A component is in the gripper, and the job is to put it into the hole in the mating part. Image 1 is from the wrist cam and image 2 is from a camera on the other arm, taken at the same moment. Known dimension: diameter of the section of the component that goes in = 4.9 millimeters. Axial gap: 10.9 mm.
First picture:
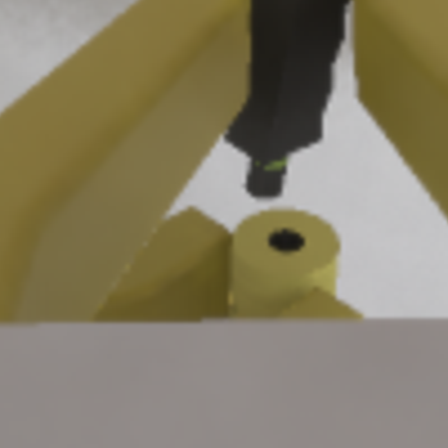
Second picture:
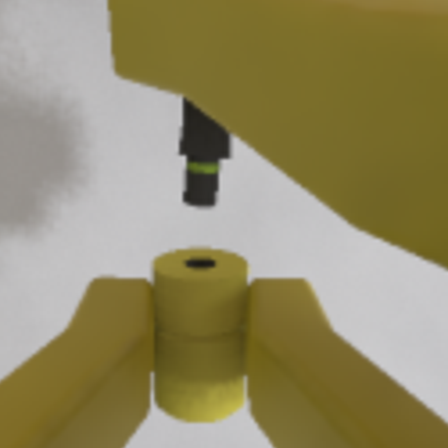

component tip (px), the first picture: [263, 189]
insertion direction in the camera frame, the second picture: [-0.01, 0.94, 0.35]
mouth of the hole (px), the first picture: [286, 240]
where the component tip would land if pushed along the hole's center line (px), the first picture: [258, 257]
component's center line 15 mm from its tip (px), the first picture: [282, 91]
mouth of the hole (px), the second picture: [200, 263]
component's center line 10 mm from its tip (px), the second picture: [205, 134]
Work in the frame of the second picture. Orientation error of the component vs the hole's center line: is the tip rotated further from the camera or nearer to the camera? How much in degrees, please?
5 degrees nearer
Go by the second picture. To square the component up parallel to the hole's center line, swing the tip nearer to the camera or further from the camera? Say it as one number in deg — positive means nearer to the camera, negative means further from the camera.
-5
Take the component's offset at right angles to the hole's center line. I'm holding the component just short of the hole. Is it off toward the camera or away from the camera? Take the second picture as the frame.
It's off toward the camera.
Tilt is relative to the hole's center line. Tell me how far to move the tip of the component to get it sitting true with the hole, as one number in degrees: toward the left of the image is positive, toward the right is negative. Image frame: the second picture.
-4°
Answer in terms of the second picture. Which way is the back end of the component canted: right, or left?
It's canted right.
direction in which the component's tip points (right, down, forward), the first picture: [-0.18, 0.89, 0.41]
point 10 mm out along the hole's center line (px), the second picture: [200, 199]
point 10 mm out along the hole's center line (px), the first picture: [290, 179]
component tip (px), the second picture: [199, 203]
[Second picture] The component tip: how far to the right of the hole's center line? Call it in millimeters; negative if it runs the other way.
0
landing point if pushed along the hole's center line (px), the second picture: [199, 275]
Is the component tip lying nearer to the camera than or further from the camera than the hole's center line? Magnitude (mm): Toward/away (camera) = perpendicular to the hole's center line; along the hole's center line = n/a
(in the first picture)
4 mm nearer
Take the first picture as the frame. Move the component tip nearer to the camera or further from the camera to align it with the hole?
further
